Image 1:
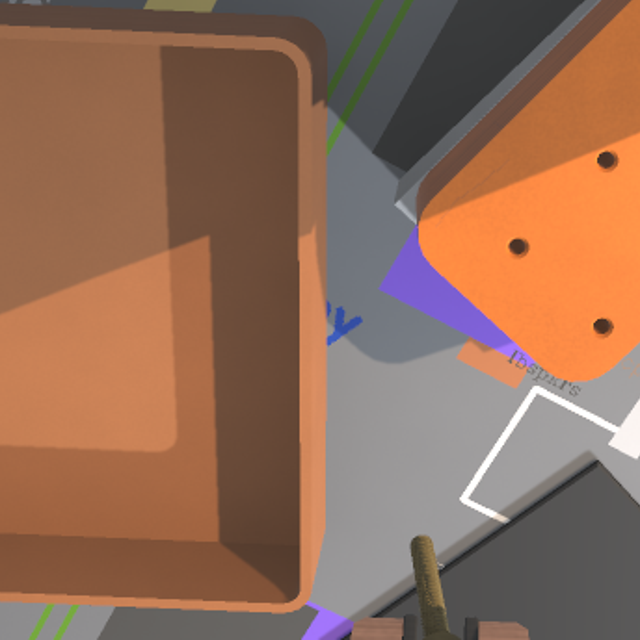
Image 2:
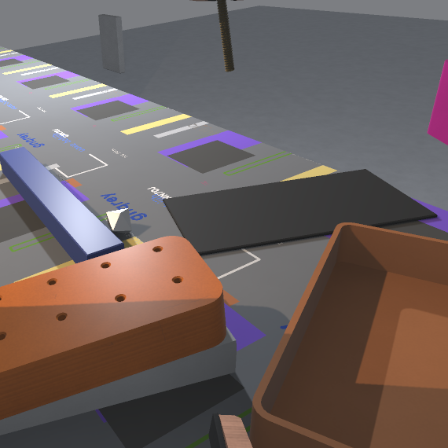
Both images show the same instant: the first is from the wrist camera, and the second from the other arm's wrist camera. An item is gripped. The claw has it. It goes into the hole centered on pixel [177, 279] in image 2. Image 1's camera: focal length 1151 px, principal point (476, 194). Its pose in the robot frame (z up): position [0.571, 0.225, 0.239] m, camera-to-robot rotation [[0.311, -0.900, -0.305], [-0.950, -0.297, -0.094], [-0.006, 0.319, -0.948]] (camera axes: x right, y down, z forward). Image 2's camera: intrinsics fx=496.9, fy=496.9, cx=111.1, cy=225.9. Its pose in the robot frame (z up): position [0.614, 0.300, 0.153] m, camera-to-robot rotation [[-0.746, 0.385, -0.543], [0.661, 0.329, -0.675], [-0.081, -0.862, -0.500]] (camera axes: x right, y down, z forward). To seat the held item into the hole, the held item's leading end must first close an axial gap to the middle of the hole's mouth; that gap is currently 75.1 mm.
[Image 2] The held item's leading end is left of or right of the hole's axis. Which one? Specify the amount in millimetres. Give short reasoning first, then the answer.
Tip at (229, 70), hole at (177, 279)
Gap along the axis ≈ 75.1 mm
Pushed straight in, it lands at (241, 263)
Its miss has a component of 65.2 px right
Scale that way ≈ 2.63 px/mm
Offset = 65.2 / 2.63 = 24.8 mm
Answer: Right, 24.8 mm
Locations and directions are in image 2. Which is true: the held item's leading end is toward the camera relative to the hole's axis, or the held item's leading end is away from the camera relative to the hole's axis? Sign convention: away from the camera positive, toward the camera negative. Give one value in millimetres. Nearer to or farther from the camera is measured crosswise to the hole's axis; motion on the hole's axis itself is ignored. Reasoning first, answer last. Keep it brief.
Image 2: tip at (229, 70), hole at (177, 279)
Image 1: tip at (421, 544), hole at (517, 247)
Let g be the gap along the axis, d the offset away from image 2's camera, and s the offset to the right in image 2
s ≈ 24.8 mm
In image 2 it looks 61.7 mm out along the axis: 0.78 g + 0.62 d - 0.05 s = 61.7
In image 1 it looks 31.5 mm out along the axis: 0.31 g + 0.95 d + 0.08 s = 31.5
Solving: g = 75.6 mm, d = 6.4 mm
Answer: 6.4
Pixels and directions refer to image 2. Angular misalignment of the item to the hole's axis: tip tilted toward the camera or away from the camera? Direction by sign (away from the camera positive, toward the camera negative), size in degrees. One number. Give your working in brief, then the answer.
If it were straight, the item would be seen about 74° from end-on
It's seen about 76° from end-on
Its back end leans 76 - 74 = 2° away from the camera, so its tip points toward the camera
Answer: -2
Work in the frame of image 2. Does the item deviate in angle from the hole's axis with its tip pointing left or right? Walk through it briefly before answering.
Tip at (229, 70)
10 mm back along its center line: (225, 37)
If it were straight, that would be at (227, 37)
The difference has a component of 1.9 px left
At about 3.45 px/mm, that's 1.9 / 3.45 = 0.6 mm
Its back end leans asin(0.6 / 10) = 3° that way, so its tip points right
Answer: Right
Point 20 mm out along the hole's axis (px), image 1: (529, 281)
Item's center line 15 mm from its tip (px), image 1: (433, 616)
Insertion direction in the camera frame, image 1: [-0.07, -0.25, 0.97]
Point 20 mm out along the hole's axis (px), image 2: (171, 236)
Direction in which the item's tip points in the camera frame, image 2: [0.23, 0.85, 0.46]
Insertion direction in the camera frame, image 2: [0.18, 0.84, 0.52]
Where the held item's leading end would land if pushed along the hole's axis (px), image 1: (412, 331)
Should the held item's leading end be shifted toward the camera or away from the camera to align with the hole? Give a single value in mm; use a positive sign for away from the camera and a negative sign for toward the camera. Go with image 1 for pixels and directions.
-12.7
